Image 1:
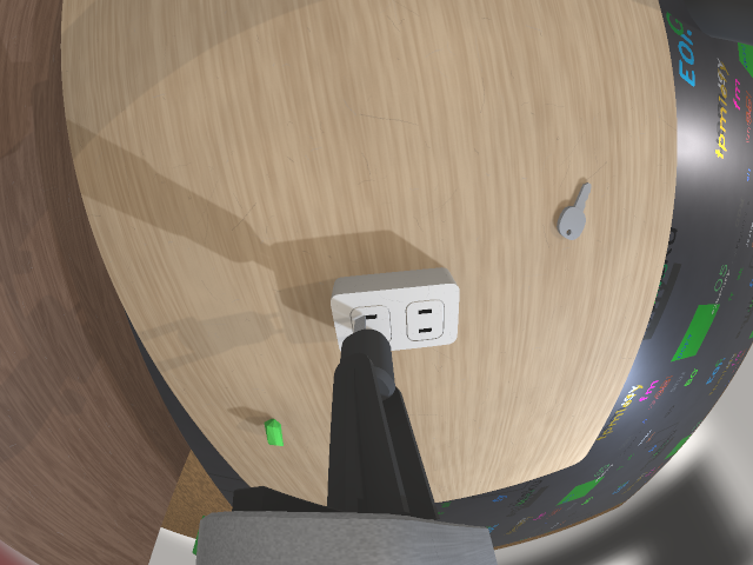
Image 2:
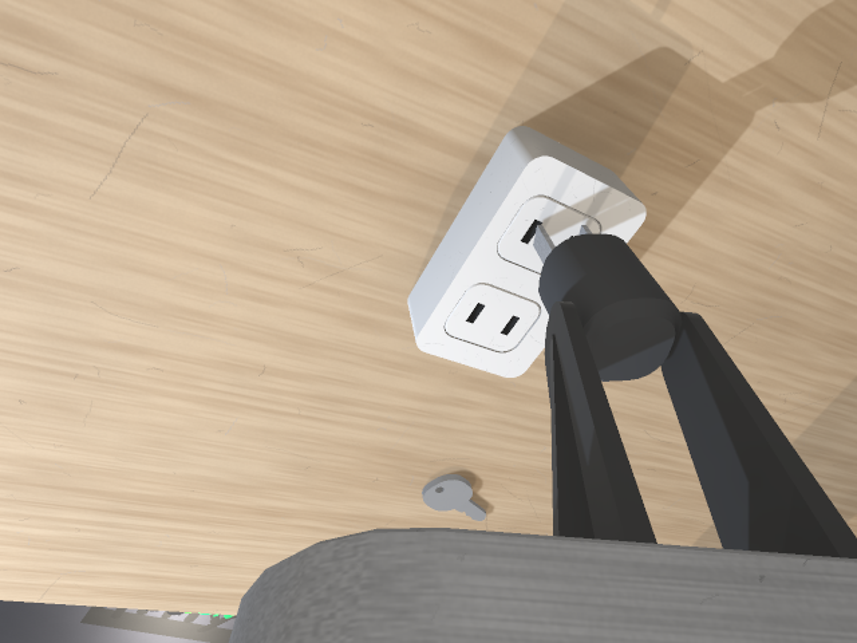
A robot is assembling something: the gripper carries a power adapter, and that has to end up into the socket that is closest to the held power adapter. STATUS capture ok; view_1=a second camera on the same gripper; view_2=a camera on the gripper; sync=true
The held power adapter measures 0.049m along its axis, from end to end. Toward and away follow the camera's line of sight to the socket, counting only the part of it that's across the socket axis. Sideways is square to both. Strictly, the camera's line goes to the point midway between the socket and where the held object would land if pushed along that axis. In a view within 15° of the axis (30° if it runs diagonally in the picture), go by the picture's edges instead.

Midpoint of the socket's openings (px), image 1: (371, 326)
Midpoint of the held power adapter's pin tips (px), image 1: (366, 326)
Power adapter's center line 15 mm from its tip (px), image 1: (366, 342)
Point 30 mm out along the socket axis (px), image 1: (372, 361)
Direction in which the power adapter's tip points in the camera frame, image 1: [-0.02, -0.44, 0.90]
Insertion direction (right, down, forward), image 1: [-0.02, -0.44, 0.90]
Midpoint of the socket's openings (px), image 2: (549, 239)
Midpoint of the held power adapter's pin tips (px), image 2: (559, 234)
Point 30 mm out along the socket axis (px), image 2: (587, 303)
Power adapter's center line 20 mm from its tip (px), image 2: (584, 274)
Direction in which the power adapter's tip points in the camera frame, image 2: [-0.15, -0.61, 0.78]
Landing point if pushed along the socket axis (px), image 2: (558, 233)
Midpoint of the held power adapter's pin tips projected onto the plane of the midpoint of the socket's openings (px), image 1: (366, 325)
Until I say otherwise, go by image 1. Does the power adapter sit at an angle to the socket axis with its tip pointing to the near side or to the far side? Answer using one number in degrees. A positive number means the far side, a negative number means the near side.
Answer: 0
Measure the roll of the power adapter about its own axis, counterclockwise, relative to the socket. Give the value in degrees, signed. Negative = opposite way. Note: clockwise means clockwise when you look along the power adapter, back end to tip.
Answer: 24
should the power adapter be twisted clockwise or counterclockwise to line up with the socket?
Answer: clockwise
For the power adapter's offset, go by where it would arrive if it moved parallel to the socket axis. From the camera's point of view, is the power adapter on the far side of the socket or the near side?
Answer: The near side
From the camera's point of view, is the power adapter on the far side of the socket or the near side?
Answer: The near side
